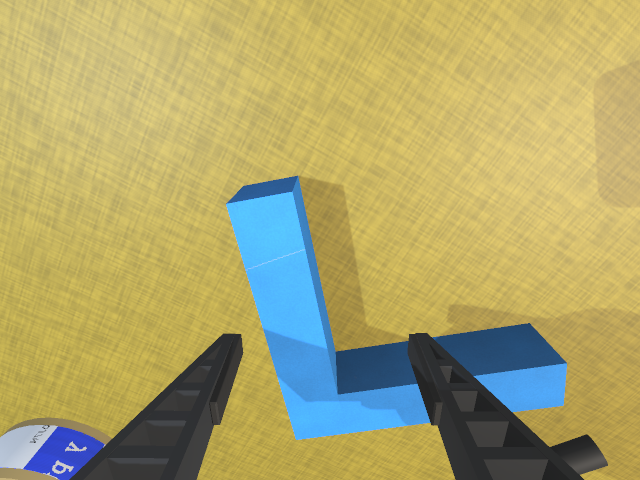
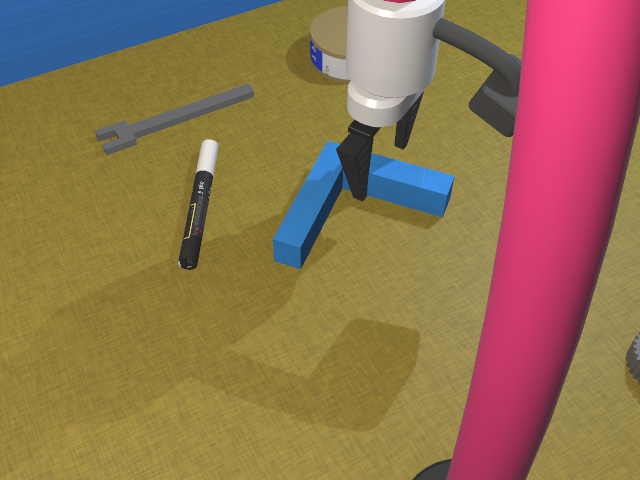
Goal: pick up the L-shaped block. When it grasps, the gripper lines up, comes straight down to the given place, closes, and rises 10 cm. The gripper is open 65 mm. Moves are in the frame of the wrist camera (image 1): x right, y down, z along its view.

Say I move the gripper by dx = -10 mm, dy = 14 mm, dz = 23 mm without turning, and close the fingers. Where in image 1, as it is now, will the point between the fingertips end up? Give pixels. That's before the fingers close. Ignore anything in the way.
(301, 357)

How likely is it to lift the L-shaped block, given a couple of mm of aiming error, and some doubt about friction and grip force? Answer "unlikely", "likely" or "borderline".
likely

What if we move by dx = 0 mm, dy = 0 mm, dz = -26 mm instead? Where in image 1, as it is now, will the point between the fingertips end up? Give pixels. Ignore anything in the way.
(326, 366)

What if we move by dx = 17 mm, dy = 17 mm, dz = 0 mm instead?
(367, 386)
